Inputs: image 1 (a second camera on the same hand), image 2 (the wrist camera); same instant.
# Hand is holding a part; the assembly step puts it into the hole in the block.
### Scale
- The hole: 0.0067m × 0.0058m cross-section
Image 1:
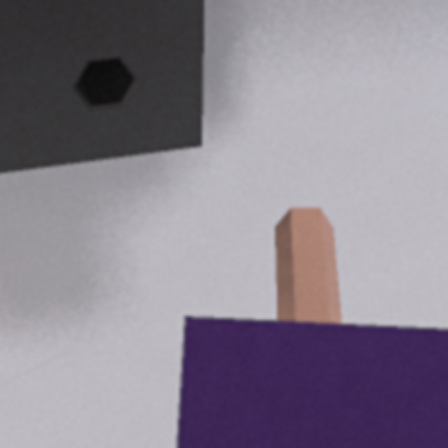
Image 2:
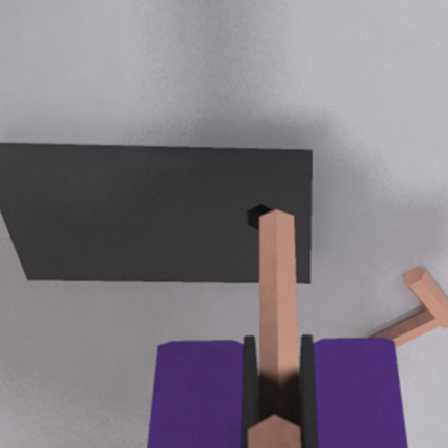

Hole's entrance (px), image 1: [105, 84]
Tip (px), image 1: [303, 224]
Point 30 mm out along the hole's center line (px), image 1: [167, 251]
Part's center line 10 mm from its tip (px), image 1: [308, 294]
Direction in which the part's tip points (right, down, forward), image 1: [0.00, -0.63, 0.78]
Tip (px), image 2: [277, 220]
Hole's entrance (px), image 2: [261, 219]
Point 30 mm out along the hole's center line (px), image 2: [249, 320]
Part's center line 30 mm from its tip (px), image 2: [279, 399]
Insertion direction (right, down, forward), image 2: [-0.02, -0.67, 0.74]
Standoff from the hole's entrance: 23.8 mm
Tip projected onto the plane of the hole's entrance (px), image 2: [283, 149]
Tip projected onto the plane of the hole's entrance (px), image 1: [238, 103]
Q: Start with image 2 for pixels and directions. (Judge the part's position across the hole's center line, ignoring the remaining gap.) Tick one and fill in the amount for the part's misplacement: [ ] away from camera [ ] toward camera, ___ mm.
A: Toward camera, 15.9 mm
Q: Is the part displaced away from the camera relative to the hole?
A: No
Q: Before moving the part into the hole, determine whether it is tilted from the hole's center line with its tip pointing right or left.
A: Left
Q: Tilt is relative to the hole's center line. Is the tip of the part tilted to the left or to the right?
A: The tip is tilted to the left.
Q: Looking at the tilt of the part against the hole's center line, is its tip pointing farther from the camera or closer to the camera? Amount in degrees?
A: Closer, 16°
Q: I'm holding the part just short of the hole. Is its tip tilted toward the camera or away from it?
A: Toward the camera.
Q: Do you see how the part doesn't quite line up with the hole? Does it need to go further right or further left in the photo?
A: It needs to go further left.
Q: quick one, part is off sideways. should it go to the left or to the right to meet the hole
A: to the left
